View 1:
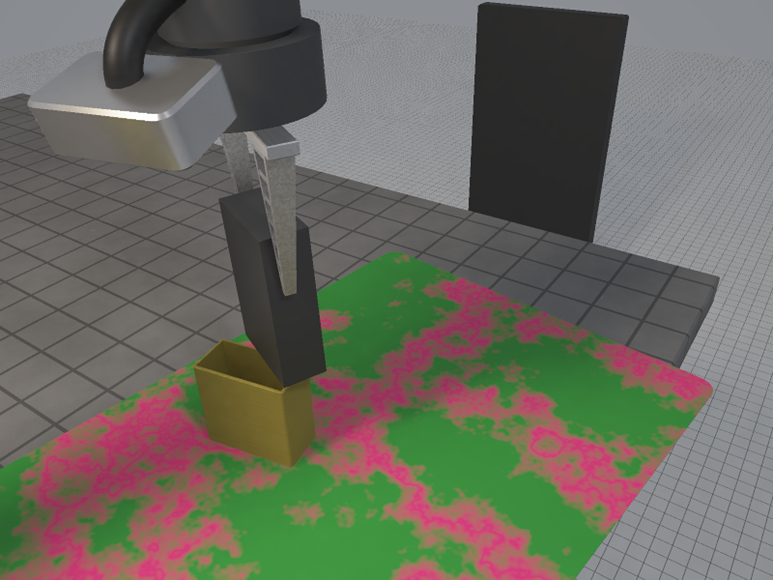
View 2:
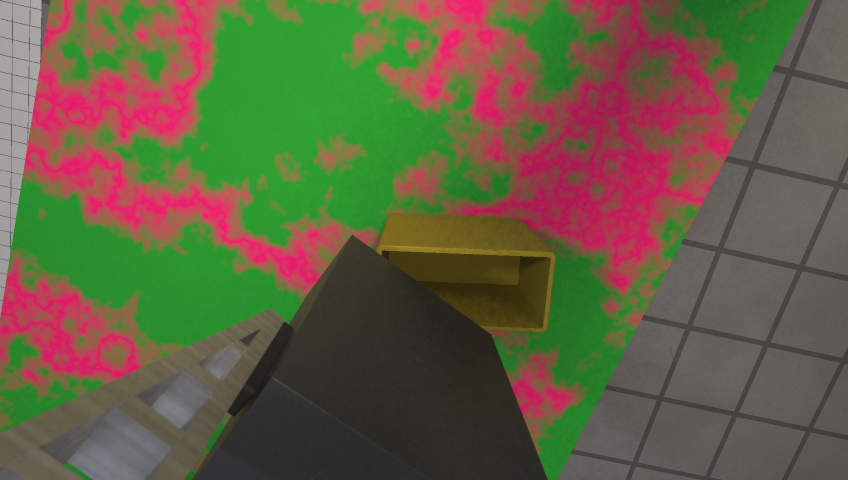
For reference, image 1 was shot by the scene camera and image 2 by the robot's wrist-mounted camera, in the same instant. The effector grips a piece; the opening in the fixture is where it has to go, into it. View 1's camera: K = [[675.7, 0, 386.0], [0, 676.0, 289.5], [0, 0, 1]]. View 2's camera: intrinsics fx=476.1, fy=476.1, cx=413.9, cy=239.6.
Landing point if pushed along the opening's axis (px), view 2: (401, 301)
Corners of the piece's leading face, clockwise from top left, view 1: (245, 335), (284, 321), (326, 371), (284, 388)
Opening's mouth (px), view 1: (250, 364)

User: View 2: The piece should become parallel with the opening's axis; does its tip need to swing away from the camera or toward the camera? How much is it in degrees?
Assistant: Toward, 1°
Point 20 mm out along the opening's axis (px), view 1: (245, 336)

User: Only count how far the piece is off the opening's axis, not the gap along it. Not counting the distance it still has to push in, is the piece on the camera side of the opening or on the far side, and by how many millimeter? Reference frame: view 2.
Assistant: On the far side, 2.7 mm.
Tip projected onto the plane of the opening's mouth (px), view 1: (286, 368)

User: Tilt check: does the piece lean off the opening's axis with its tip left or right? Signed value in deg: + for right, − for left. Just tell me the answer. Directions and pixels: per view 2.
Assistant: -1
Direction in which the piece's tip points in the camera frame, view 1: [0.05, 0.84, 0.55]

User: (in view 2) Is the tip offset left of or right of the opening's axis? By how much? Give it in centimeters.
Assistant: Left, 2.21 cm

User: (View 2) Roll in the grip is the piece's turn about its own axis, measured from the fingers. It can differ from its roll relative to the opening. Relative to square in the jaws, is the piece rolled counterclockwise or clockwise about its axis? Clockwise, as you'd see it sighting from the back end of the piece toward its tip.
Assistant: Counterclockwise
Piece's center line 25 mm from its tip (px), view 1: (278, 316)
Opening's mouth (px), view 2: (463, 290)
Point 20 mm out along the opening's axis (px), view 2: (469, 312)

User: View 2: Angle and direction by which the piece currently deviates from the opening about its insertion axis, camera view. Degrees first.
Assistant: 35° clockwise

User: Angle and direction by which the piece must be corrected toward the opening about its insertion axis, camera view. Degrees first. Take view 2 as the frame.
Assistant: 35° counterclockwise
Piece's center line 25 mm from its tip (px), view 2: (398, 348)
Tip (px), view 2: (400, 314)
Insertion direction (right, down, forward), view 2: [0.01, -0.25, 0.97]
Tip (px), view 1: (284, 352)
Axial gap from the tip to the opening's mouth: 1.16 cm

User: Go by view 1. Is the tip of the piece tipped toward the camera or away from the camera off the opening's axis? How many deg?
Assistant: 0°
